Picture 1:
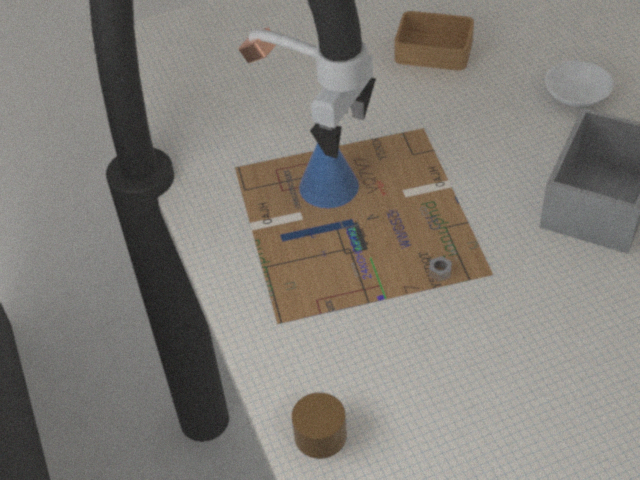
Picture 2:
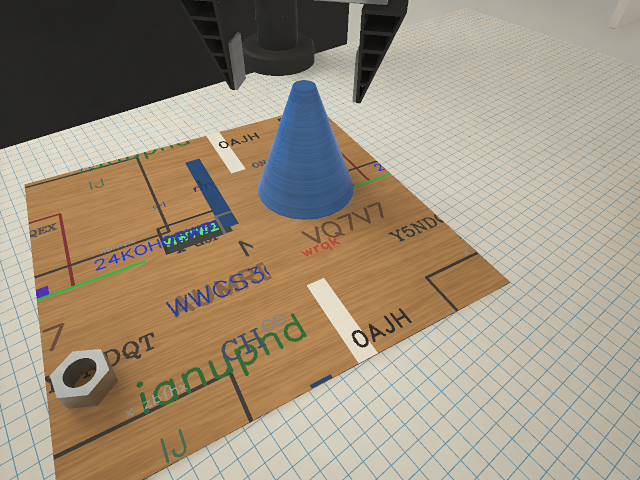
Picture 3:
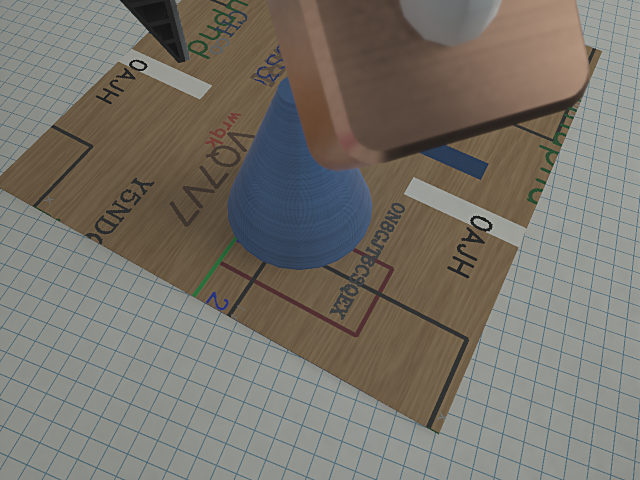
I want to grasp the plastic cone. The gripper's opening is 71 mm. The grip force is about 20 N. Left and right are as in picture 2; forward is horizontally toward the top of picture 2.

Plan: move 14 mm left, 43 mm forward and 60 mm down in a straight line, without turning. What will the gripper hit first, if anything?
The plastic cone
